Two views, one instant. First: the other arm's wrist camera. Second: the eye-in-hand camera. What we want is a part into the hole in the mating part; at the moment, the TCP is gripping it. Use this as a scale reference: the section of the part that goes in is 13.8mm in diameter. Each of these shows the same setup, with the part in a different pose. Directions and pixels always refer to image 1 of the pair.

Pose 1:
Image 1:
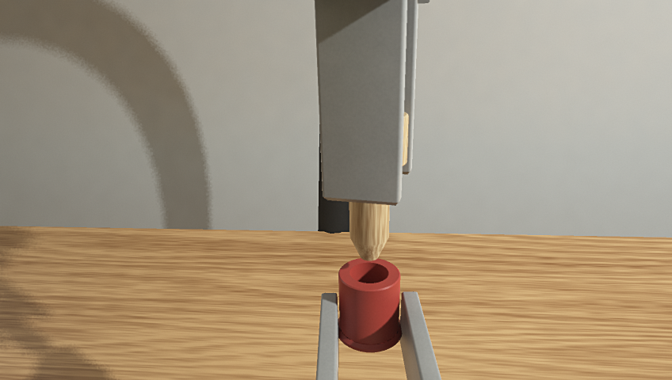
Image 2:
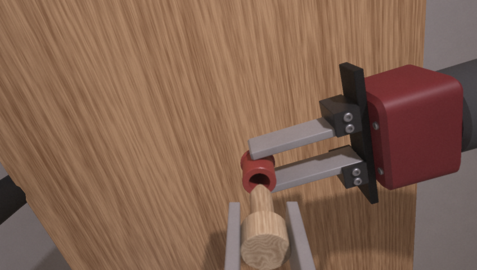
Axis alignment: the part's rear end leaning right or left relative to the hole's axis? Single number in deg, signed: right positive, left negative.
0
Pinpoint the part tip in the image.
[369, 256]

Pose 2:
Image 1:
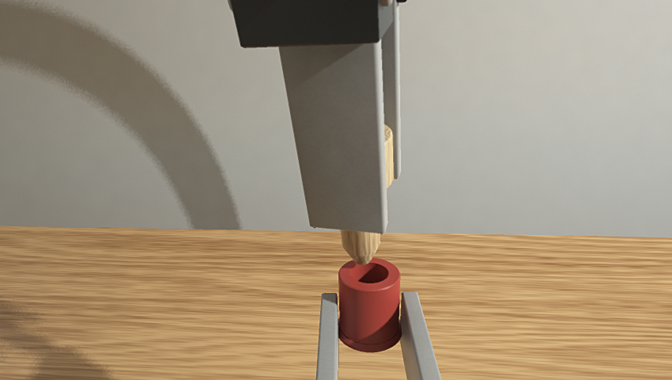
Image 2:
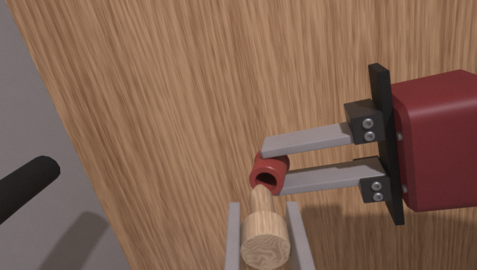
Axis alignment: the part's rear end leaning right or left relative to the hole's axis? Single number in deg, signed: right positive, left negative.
-3
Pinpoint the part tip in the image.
[362, 258]

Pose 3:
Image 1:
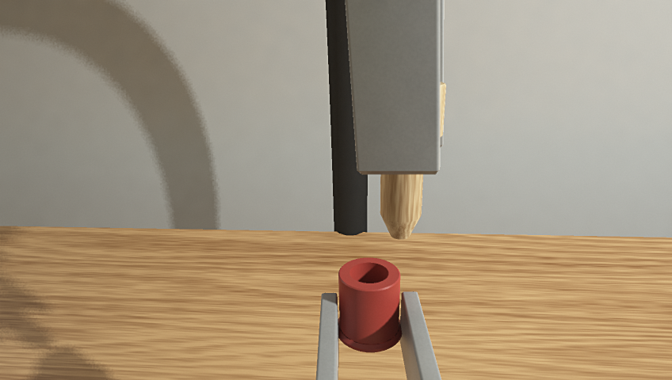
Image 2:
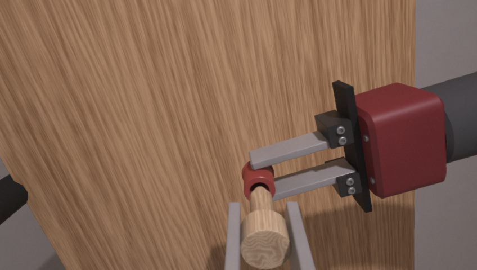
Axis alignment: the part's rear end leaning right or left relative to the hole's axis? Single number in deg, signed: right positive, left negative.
0
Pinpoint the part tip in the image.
[399, 235]
